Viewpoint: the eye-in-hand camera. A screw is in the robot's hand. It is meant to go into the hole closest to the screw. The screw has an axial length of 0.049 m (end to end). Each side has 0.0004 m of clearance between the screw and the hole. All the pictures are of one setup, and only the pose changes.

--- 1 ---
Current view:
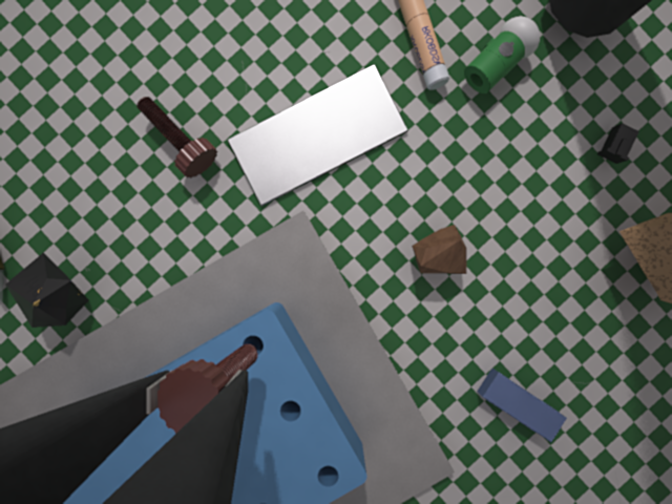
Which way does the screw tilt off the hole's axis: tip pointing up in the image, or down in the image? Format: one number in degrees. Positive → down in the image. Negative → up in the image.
-4

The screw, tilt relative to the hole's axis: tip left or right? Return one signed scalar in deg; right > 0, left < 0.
10

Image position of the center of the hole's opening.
(253, 345)

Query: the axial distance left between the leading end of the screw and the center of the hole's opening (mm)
21.9 mm

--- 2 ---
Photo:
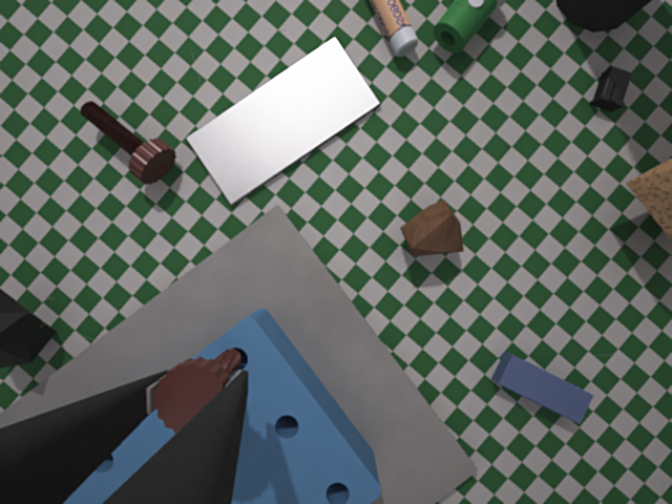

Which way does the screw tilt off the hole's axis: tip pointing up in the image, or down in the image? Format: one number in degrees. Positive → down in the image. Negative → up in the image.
0

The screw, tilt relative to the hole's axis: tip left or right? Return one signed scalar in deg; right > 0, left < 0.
0

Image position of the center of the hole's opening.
(236, 359)

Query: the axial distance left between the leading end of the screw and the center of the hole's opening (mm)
0.8 mm
